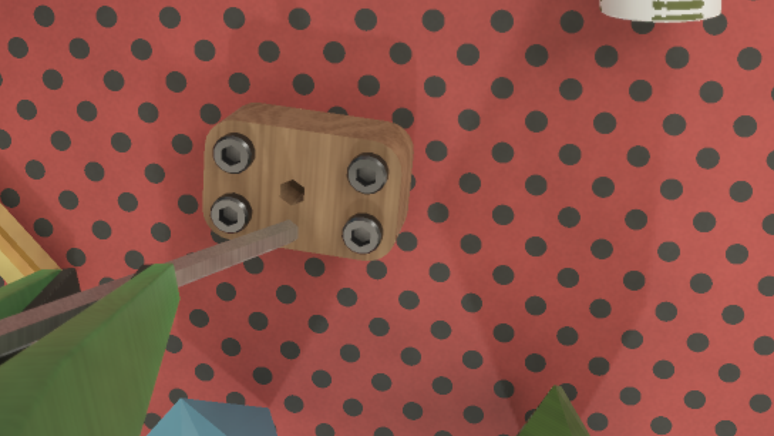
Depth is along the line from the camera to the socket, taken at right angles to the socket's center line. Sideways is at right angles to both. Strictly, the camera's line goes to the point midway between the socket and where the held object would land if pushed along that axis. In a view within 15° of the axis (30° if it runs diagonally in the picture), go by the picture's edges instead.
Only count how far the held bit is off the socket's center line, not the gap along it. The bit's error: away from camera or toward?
Away from the camera.
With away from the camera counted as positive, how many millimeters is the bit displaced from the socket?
5.5 mm
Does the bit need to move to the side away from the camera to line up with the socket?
No
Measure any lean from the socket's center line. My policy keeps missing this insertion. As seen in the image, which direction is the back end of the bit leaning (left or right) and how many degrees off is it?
Left, 21.2 degrees
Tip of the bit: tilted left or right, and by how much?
Right by 21.2°
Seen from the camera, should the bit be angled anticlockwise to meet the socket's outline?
No
